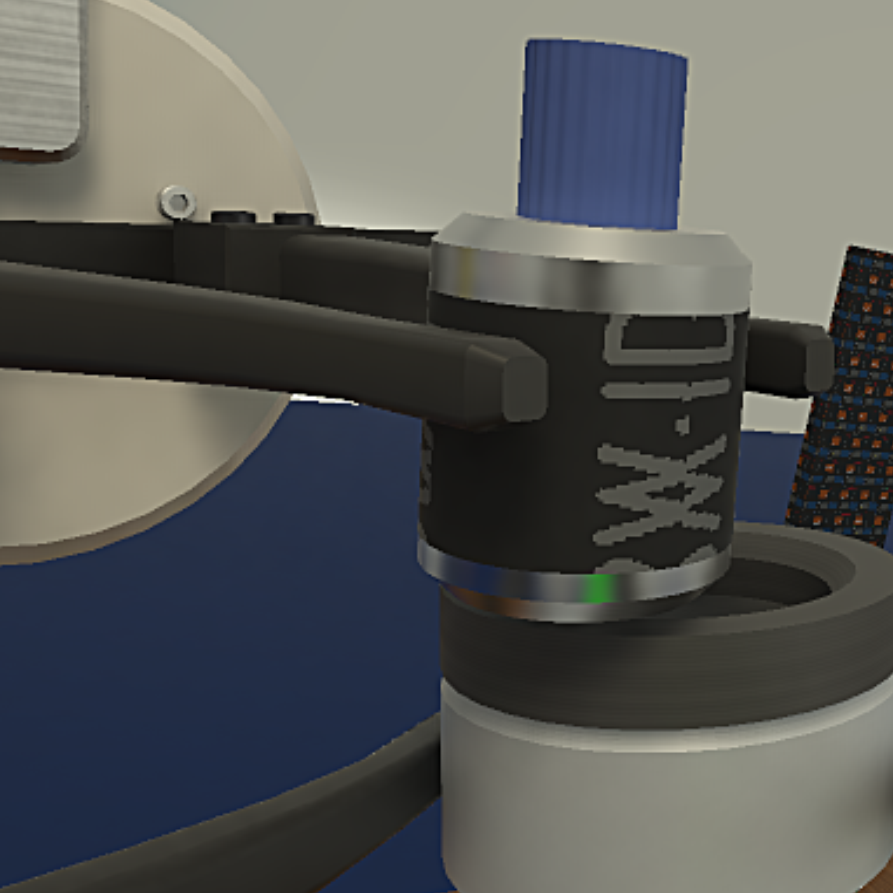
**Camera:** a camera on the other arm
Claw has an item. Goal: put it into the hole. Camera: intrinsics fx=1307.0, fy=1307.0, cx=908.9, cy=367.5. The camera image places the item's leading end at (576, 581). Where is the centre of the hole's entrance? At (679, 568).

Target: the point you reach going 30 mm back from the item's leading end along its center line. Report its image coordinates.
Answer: (601, 171)

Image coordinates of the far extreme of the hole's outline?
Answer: (675, 534)

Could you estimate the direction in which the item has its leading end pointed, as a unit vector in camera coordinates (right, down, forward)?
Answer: [-0.09, 0.99, 0.13]

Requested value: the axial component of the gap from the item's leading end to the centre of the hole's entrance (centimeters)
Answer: 0.2 cm

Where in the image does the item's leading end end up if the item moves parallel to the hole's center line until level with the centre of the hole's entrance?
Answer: (576, 610)

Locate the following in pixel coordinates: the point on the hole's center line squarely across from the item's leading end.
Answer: (680, 543)

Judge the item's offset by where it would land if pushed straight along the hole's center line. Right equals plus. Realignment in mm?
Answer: 8 mm

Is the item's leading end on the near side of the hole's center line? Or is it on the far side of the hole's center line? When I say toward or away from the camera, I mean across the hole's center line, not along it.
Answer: Near side

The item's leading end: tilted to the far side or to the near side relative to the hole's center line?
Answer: Far side

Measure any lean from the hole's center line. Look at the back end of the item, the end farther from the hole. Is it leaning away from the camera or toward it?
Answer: Toward it
